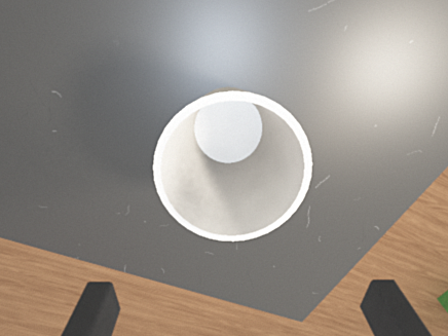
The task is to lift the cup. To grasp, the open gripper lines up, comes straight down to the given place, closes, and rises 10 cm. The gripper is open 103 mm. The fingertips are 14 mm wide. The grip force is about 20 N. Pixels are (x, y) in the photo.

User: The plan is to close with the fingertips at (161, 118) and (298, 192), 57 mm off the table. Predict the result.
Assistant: It's held firmly, and lifts cleanly.
